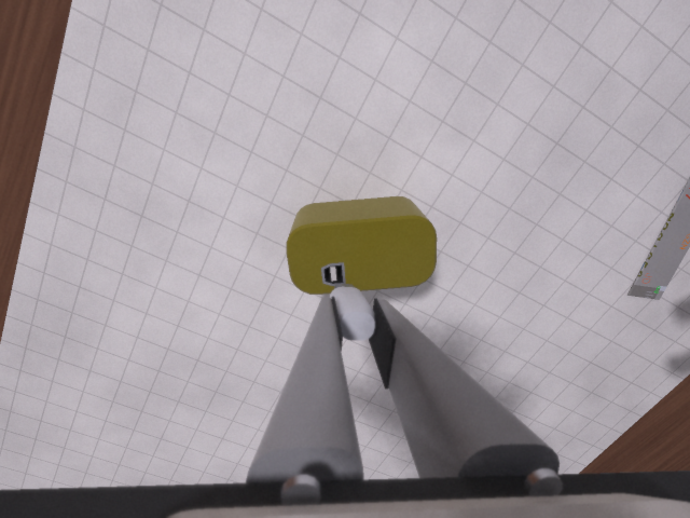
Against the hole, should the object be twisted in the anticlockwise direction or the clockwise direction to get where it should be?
anticlockwise
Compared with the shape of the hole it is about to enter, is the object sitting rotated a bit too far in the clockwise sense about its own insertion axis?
Yes
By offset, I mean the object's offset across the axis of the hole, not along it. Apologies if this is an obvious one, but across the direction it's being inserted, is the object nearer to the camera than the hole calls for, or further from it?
further
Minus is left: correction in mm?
-4 mm
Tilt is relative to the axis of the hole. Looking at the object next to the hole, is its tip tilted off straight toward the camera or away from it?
Its tip is tilted off away from the camera.
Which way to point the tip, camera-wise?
Toward the camera.
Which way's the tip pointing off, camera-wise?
Away from the camera.
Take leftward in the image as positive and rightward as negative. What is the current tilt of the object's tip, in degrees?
5.0°
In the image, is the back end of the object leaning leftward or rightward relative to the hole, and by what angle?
Rightward, 5.0°
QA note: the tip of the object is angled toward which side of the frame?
Left
